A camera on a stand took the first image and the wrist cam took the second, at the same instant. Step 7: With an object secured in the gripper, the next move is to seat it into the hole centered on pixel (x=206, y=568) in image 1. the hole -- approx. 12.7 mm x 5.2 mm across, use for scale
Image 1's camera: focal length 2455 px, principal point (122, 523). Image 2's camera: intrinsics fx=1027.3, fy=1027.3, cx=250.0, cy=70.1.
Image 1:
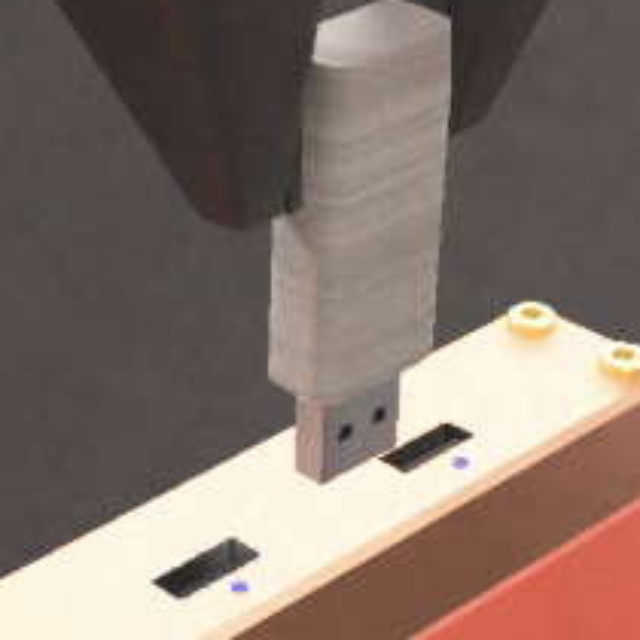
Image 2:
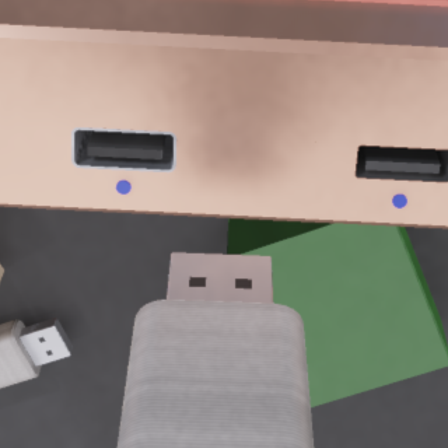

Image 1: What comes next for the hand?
Tilt the object's rear end 2° to the left, pivoting on its leading end. Shift the object 15.5 mm to the left and 2.8 mm nearer to the camera. Then guide it straight in.
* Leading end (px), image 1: (345, 459)
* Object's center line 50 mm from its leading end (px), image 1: (367, 34)
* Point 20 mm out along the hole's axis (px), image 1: (201, 416)
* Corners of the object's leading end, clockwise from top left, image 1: (292, 471), (368, 431), (397, 447), (321, 488)
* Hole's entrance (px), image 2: (123, 149)
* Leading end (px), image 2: (220, 268)
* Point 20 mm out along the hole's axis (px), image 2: (102, 236)
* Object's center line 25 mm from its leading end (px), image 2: (216, 423)
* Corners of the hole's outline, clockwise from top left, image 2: (73, 129), (174, 134), (173, 170), (74, 165)
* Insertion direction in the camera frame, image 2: [0.01, -0.41, 0.91]
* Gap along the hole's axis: 12.5 mm
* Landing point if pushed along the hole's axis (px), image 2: (223, 213)
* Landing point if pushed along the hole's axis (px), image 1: (344, 552)

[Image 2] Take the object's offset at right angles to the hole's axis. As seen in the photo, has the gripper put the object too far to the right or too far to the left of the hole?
It has put it too far to the right.

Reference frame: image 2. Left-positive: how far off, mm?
-14.0 mm
